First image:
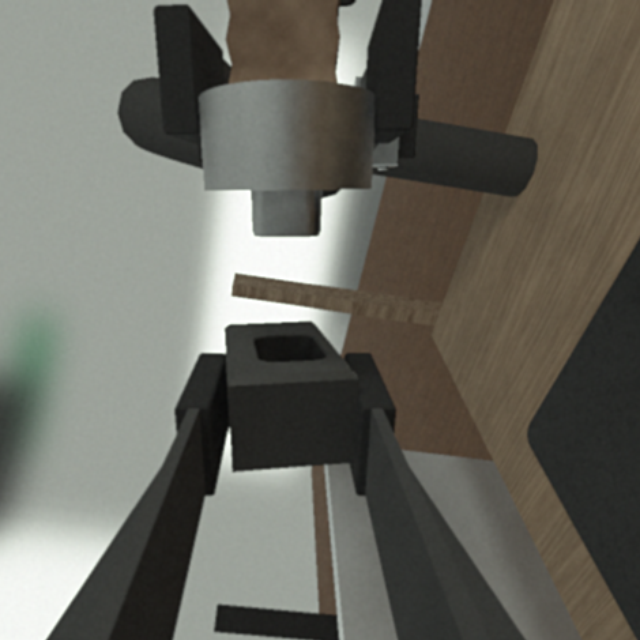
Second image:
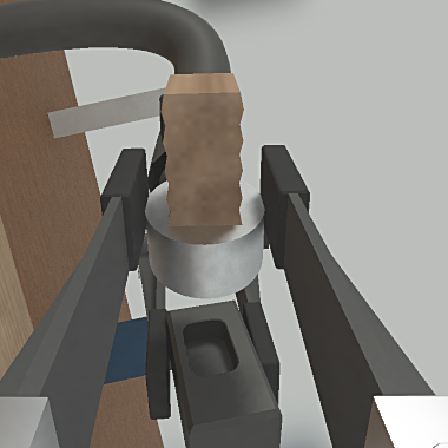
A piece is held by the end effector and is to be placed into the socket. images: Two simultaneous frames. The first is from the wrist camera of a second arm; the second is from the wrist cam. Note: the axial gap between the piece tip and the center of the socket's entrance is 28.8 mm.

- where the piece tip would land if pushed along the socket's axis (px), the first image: (289, 350)
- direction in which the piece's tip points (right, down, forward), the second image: [0.03, 0.92, 0.38]
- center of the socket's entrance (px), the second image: (209, 345)

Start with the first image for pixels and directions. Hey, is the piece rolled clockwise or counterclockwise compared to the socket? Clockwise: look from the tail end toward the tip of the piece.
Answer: clockwise
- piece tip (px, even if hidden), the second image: (205, 274)
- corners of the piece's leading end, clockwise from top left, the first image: (251, 237), (263, 229), (320, 229), (319, 237)
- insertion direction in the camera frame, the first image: [0.01, 0.95, 0.31]

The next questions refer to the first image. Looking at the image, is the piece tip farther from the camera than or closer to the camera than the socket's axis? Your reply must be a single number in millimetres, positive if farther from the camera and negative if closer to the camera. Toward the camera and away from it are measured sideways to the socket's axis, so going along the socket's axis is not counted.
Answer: -3.5

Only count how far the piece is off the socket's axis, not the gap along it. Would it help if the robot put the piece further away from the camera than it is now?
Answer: Yes
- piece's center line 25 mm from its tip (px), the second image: (204, 209)

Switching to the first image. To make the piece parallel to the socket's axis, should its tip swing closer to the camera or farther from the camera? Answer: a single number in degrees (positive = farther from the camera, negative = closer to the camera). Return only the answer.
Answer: -1.5

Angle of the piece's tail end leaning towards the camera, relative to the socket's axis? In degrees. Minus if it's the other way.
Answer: 1.5
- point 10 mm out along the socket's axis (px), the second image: (208, 324)
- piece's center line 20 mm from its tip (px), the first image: (288, 139)
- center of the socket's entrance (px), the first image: (288, 346)
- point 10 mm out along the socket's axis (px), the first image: (287, 308)

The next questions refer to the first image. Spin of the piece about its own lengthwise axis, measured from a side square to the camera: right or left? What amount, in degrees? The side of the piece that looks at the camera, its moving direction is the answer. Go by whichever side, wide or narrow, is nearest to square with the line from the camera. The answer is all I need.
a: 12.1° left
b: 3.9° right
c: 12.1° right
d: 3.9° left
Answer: d
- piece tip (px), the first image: (288, 233)
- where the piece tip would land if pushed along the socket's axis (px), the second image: (207, 337)

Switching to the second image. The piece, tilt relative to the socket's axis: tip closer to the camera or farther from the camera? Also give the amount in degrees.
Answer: 1.5° closer

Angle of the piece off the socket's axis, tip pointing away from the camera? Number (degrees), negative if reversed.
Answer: -1.5
